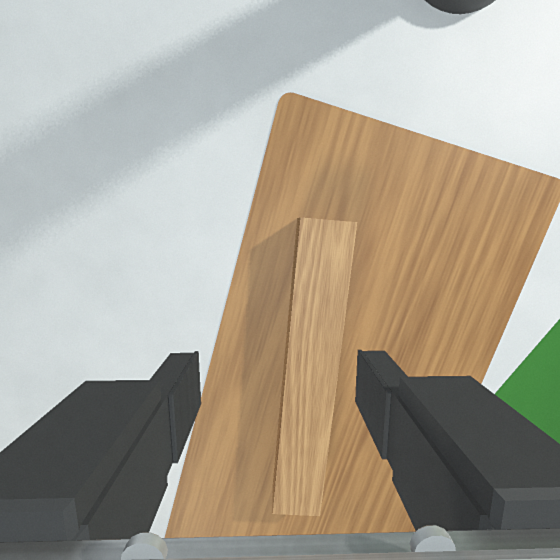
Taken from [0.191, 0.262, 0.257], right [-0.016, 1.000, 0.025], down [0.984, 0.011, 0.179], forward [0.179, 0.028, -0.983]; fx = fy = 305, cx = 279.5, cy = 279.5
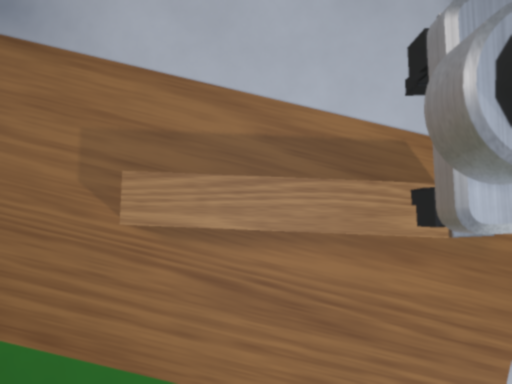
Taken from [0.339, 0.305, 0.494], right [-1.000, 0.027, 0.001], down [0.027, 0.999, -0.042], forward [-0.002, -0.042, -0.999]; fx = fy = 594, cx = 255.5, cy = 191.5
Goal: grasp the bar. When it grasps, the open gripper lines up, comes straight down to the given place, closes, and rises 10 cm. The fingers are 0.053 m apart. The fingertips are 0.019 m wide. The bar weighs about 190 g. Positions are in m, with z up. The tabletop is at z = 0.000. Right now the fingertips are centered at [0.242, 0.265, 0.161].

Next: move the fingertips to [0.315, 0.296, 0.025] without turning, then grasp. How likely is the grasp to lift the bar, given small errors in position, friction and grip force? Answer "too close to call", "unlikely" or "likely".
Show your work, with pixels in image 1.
Open fingertips: [278, 377] and [342, 377]
Their height above the table: 0.025 m
Way in: clear.
The fingers overlap it by 0.005 m from their tips.
Width at the pads: 0.043 m
Once gripped, the pads press on it about 5° from head-on.
Weight: about 190 g
Center of mass: [309, 372], 0.001 m horizontally from the middle of where it's gripped
The pads can hold that.
Answer: likely
